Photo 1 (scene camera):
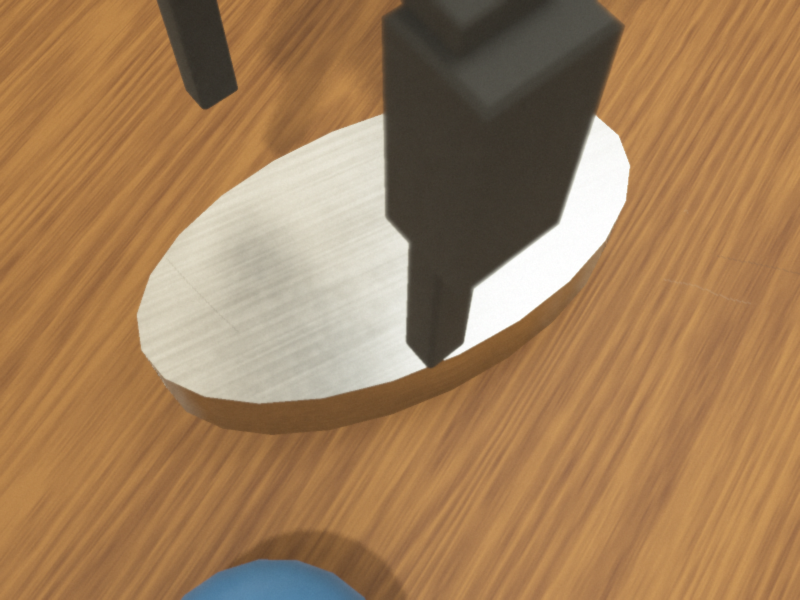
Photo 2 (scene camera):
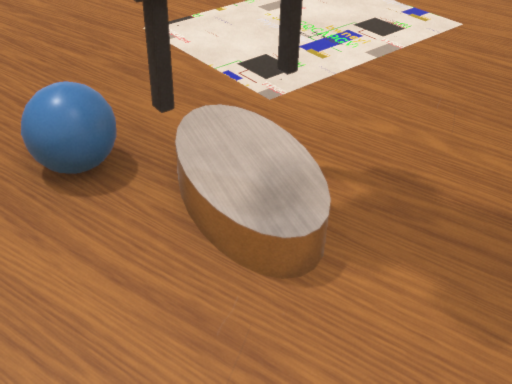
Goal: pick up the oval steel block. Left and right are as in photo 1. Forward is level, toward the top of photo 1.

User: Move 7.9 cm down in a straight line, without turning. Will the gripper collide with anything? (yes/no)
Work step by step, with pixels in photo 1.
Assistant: Path of the gripper's tip: (317, 210) to (334, 326)
Height above the table: 7.3 cm to -0.6 cm
After 4.3 cm, a finger hits the oval steel block at (255, 173).
Answer: yes
